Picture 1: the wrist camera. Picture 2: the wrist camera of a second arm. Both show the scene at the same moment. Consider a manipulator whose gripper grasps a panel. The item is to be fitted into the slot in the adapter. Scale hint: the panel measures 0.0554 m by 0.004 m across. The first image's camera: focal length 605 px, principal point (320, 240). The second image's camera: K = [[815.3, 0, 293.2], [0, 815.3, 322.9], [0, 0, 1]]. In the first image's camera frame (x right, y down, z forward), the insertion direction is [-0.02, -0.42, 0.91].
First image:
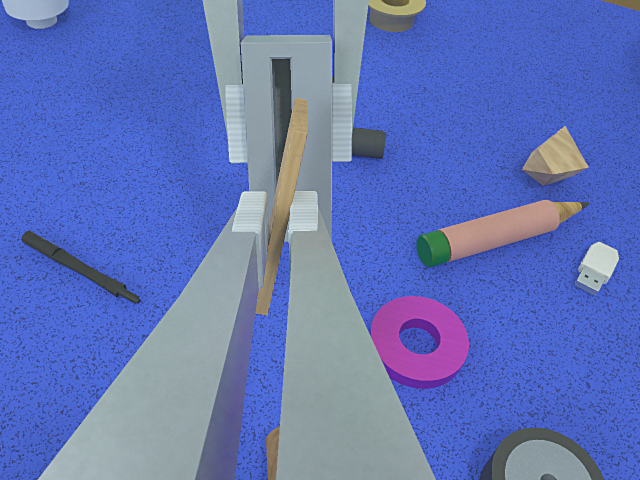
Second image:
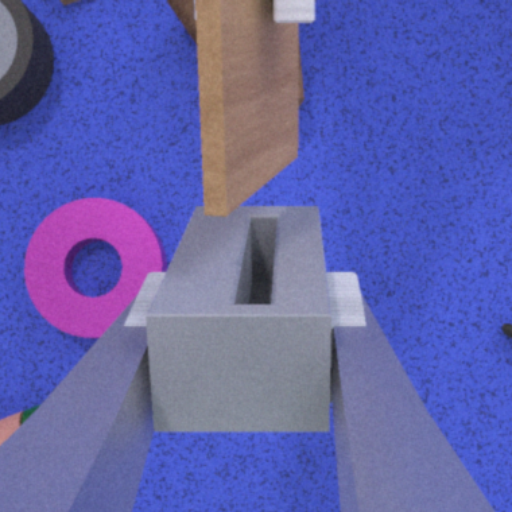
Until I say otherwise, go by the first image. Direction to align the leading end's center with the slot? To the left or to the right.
Left
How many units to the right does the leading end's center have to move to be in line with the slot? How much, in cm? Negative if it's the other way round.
-0.15
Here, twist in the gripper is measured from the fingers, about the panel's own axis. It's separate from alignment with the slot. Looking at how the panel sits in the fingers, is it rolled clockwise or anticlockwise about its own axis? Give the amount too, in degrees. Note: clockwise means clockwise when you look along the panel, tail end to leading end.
13° clockwise
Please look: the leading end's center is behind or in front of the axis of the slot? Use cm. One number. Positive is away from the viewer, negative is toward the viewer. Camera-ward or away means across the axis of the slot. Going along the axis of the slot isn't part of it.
0.85
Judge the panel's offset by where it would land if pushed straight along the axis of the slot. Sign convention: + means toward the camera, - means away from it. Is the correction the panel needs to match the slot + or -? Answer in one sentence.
The correction is +.
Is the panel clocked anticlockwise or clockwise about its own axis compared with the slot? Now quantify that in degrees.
13° clockwise
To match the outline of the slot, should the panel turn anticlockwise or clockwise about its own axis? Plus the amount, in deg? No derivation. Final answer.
13° anticlockwise
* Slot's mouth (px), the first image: (283, 145)
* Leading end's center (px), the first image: (284, 180)
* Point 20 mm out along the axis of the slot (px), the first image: (281, 162)
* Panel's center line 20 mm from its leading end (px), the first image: (281, 201)
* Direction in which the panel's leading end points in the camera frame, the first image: [-0.02, -0.42, 0.91]
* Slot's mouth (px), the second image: (259, 251)
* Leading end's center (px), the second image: (258, 182)
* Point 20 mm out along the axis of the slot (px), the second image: (257, 149)
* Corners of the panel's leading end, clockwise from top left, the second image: (204, 215), (281, 156), (298, 157), (226, 217)
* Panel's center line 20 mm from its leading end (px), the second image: (256, 79)
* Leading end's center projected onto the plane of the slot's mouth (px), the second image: (259, 239)
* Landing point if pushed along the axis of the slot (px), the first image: (285, 169)
